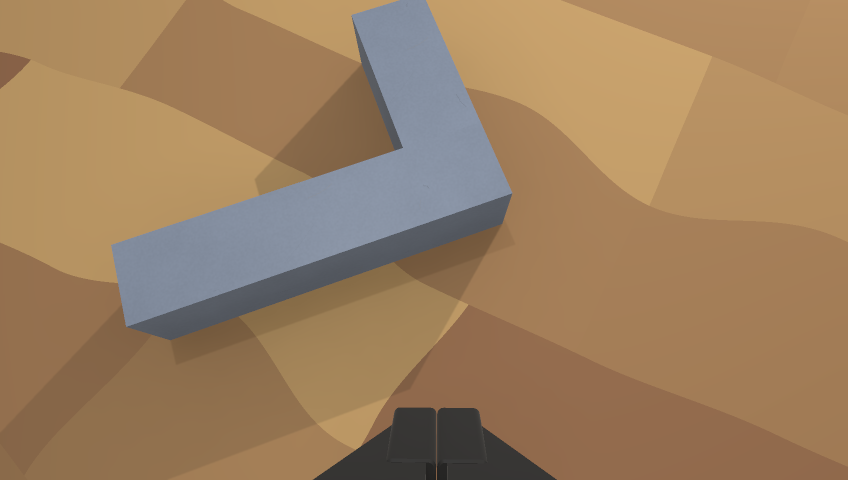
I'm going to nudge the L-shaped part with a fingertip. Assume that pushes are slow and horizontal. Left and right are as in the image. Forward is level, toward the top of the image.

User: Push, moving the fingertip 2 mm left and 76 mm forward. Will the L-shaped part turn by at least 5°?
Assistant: Yes.

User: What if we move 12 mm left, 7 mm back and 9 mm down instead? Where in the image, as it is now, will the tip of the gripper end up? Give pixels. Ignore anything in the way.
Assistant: (392, 457)

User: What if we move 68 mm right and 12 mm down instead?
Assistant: (688, 428)

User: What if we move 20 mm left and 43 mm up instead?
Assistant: (325, 432)

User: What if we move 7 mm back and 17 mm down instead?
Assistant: (437, 456)

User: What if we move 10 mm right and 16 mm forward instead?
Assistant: (474, 365)

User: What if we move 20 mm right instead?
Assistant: (516, 429)
